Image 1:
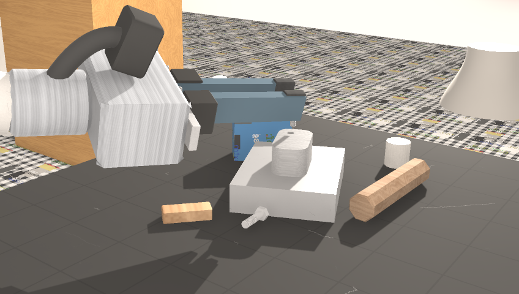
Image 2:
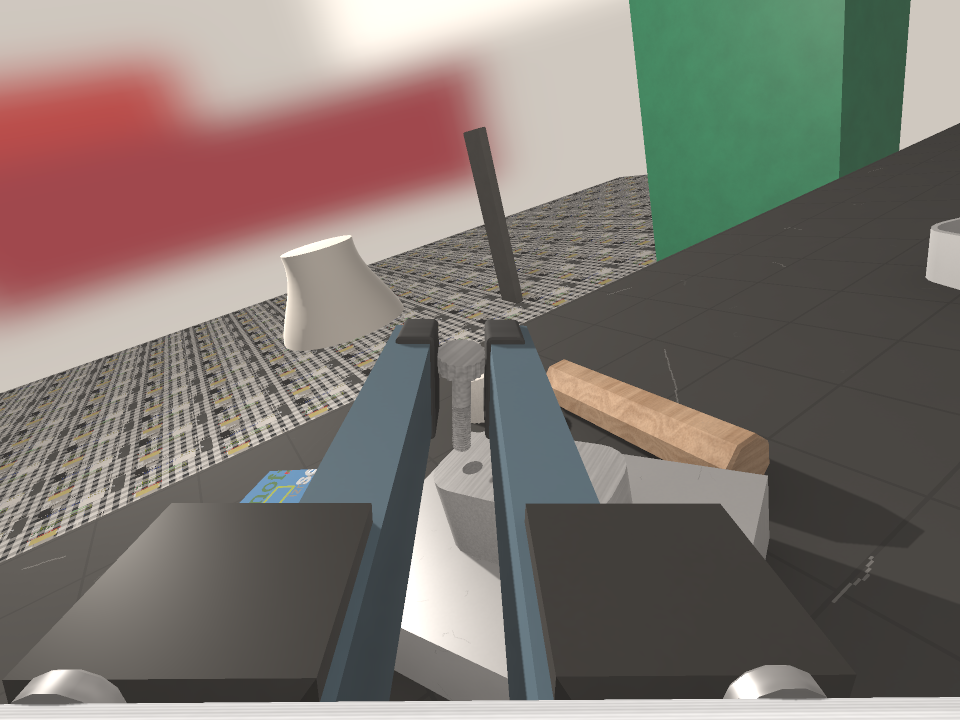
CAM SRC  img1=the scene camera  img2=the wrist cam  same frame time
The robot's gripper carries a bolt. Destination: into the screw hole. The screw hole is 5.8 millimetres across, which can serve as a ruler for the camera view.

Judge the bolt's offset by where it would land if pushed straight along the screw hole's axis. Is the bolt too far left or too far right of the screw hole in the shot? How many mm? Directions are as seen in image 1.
Right, 1.8 mm

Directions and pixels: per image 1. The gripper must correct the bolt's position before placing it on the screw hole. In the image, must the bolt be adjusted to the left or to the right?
To the left

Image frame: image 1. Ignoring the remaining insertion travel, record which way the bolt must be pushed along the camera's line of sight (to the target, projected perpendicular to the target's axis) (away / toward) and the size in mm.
Toward, 2.7 mm

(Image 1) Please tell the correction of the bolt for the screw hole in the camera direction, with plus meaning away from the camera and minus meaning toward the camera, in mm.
-2.7 mm

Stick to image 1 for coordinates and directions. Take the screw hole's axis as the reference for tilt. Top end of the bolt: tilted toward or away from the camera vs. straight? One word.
toward

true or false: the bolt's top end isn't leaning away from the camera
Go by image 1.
true
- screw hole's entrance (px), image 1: (290,133)
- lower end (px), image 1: (293,125)
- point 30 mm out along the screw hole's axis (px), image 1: (291,97)
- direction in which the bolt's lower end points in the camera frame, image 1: [0.06, 0.79, 0.61]
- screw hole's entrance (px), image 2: (472,467)
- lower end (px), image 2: (461,445)
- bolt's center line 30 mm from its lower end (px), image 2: (461,355)
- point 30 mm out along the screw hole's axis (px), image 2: (443,370)
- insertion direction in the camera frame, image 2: [0.24, 0.89, 0.39]
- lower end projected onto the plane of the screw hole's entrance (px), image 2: (466,462)
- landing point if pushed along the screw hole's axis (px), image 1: (292,132)

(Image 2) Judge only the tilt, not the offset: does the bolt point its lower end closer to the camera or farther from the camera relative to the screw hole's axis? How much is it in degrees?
farther, 14 degrees

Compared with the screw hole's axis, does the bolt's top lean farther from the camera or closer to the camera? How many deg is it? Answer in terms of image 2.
closer, 14 degrees
